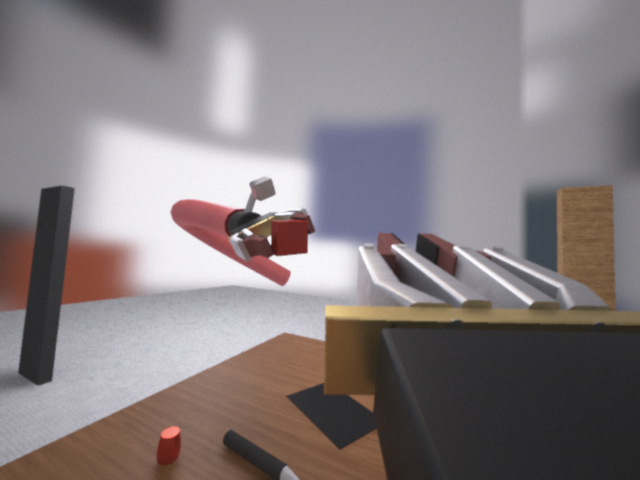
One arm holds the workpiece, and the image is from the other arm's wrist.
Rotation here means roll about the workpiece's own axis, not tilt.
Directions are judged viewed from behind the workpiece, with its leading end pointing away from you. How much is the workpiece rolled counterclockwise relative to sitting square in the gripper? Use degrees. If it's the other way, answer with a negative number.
24.1
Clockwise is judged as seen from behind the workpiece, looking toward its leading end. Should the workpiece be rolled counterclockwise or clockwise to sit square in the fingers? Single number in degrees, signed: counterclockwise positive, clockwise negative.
-24.1
